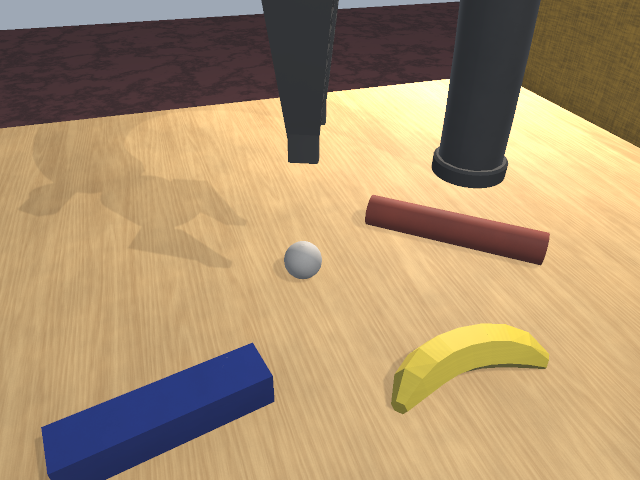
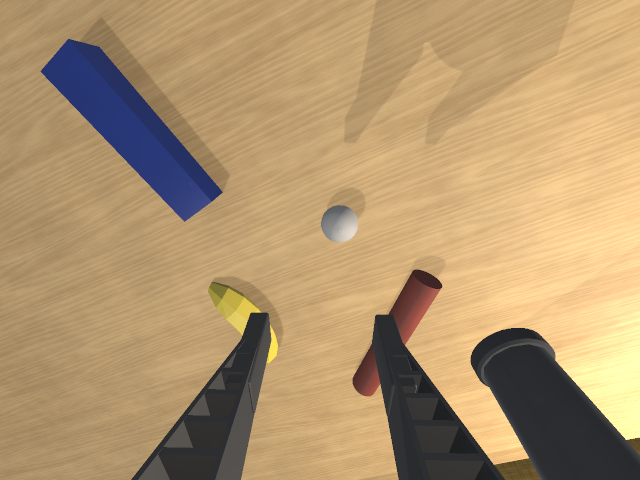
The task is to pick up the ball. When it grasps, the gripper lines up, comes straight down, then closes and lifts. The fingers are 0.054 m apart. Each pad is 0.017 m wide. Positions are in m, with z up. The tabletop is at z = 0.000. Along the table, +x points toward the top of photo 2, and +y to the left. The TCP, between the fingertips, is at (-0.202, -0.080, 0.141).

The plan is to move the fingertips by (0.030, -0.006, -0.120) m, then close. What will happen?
A finger catches its edge, and pushes it aside.
